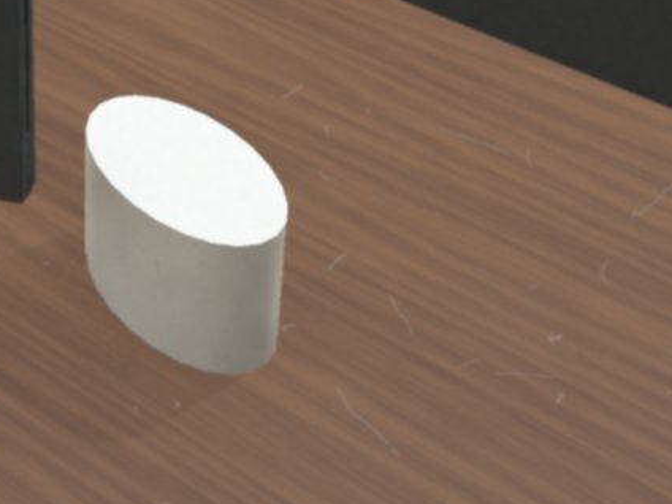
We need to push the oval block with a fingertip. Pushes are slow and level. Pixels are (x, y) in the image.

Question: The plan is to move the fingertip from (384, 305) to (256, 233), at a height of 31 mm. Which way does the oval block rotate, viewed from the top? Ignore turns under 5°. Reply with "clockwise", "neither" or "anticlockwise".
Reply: neither
